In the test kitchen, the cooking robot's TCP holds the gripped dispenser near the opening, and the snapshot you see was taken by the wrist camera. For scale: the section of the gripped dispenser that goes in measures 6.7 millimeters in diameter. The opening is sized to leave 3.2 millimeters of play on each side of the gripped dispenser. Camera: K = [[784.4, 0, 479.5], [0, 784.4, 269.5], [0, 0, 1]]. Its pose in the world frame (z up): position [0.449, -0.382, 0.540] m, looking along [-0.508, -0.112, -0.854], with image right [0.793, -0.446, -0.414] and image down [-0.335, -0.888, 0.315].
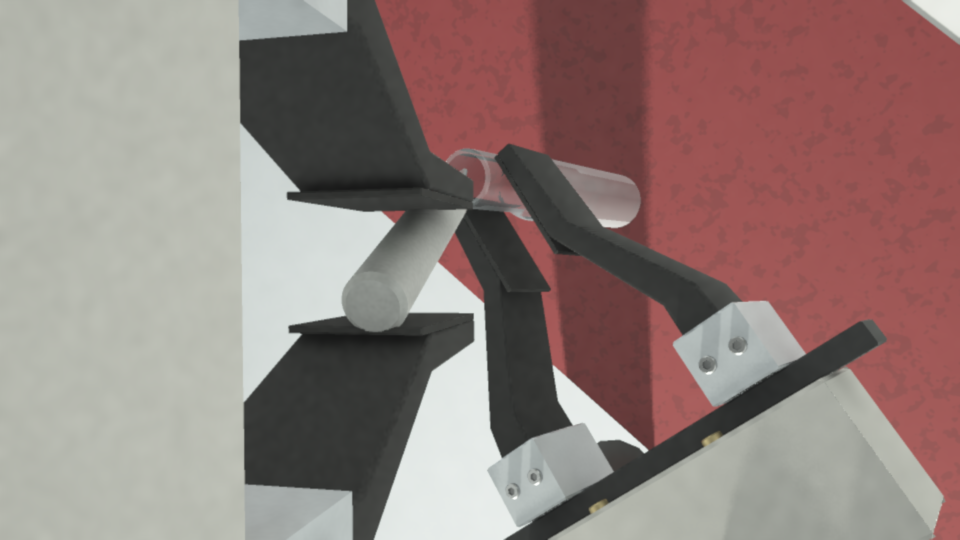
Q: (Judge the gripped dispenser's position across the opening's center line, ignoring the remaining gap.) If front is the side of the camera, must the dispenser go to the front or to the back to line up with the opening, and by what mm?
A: To the back, 6.9 mm.
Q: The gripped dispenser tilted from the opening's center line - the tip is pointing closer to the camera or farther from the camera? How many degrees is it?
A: farther, 26°
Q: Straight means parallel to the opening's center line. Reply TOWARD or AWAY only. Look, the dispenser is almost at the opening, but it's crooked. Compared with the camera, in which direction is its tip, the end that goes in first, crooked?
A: AWAY
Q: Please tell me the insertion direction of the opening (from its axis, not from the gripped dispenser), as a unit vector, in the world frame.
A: [0.00, -0.32, -0.95]
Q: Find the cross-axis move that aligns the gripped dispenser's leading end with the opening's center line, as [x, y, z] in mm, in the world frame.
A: [-6.8, 1.9, -0.6]
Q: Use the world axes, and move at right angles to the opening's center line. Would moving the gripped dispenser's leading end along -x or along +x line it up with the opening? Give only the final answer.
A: -x
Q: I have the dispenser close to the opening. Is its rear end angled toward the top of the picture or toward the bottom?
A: Bottom
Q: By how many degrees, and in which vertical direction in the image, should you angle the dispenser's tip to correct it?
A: 16° down
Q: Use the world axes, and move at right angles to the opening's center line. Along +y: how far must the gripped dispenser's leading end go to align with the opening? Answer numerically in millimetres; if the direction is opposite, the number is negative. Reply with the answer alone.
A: 1.9
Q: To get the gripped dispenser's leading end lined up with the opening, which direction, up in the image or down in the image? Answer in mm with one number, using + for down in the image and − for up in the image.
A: 1.8
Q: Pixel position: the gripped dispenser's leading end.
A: (464, 171)
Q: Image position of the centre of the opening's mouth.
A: (464, 178)
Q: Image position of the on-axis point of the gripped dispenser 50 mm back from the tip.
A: (421, 234)
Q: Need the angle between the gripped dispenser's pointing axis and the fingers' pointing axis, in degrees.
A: 21°
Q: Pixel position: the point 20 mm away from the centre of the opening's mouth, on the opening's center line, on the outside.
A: (419, 171)
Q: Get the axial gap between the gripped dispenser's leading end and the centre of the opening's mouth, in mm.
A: 10.6 mm
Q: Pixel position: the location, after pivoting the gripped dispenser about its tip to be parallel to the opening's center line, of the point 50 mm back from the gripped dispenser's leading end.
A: (324, 147)
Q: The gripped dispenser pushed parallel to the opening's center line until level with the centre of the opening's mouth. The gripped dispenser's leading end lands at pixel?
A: (487, 174)
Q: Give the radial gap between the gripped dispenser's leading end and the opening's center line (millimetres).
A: 7.1 mm
